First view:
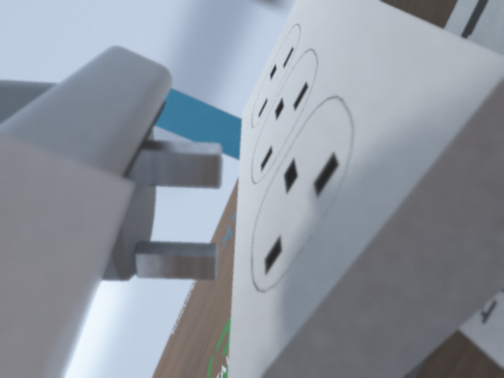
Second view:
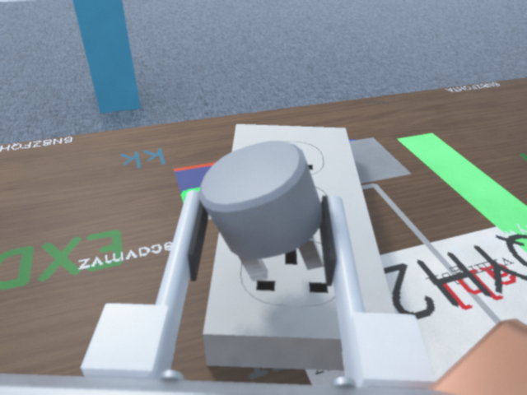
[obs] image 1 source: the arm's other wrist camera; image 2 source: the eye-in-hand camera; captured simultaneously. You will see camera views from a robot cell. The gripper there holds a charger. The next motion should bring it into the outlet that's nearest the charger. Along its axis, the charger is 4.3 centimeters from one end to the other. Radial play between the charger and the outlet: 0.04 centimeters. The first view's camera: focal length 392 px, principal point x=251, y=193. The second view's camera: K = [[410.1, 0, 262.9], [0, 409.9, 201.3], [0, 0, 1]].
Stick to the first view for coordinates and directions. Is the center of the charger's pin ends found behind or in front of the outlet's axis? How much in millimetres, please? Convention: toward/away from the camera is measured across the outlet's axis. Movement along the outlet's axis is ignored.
3 mm in front
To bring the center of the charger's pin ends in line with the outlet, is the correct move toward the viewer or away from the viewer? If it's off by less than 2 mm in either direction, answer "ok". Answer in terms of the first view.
Away
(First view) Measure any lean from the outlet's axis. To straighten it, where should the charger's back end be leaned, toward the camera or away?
It should be leaned toward the camera.
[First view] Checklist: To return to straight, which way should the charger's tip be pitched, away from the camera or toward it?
The tip should be pitched 9° away from the camera.
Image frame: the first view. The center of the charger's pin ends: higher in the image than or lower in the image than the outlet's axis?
Lower
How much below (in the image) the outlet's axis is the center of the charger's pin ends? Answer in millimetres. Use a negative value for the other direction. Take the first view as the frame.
5
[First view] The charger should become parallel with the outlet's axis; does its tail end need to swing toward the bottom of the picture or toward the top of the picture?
Up
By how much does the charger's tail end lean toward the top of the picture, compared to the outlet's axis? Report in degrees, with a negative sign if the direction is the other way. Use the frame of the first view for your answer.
-19
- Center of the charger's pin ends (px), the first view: x=221, y=190
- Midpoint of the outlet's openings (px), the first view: x=293, y=192
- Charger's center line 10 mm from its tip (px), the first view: x=172, y=187
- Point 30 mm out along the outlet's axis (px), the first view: x=163, y=140
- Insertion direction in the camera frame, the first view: [0.91, 0.36, 0.23]
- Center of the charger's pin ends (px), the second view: x=287, y=252
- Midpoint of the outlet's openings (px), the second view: x=291, y=269
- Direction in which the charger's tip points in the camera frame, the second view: [0.33, 0.72, 0.61]
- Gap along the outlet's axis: 16 mm
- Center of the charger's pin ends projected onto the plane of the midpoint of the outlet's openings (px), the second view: x=284, y=278
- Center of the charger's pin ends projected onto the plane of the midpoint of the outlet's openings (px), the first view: x=288, y=216
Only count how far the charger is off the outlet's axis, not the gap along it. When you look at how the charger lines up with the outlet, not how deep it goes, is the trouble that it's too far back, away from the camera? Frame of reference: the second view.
No
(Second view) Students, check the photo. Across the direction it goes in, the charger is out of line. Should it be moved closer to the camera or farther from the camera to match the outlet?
Farther
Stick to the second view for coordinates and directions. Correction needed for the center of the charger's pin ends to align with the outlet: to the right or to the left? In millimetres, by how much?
3 mm right
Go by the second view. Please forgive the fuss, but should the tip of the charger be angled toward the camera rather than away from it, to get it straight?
Yes
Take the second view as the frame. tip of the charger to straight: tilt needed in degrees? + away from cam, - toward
-4°
